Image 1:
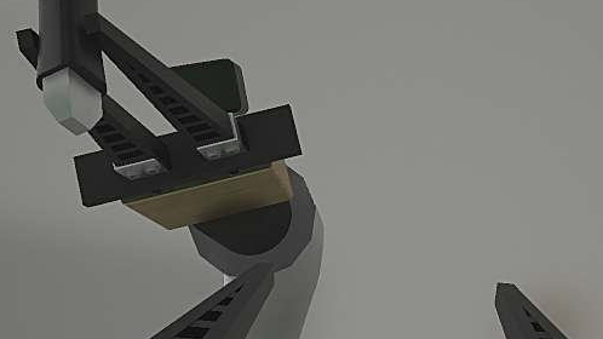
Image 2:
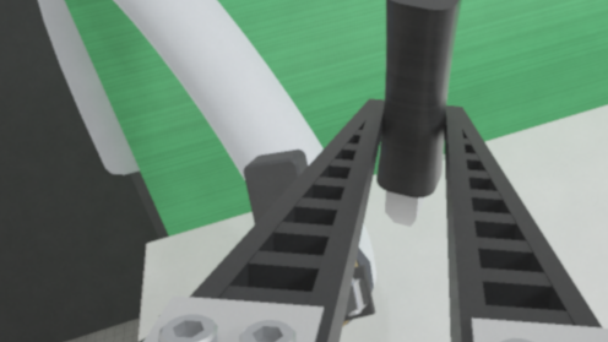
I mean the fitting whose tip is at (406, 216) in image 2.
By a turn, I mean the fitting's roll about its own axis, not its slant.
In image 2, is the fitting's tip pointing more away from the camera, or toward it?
away
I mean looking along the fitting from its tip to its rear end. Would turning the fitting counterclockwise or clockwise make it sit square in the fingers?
clockwise
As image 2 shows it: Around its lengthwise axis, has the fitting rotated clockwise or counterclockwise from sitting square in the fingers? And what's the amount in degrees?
13° clockwise
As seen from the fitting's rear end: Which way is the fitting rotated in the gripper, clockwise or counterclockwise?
clockwise
